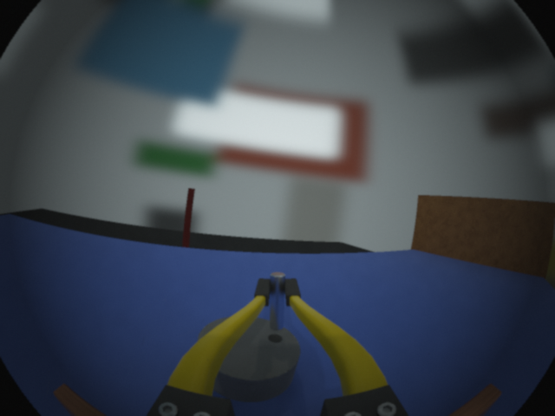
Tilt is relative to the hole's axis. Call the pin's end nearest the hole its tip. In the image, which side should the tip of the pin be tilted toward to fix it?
Left

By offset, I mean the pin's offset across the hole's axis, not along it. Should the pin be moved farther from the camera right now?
No

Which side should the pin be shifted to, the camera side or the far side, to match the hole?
The camera side, 3.8 mm.

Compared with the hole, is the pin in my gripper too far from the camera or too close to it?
It's too far from the camera.

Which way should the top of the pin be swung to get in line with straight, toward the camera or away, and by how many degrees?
Toward the camera, 3.6°
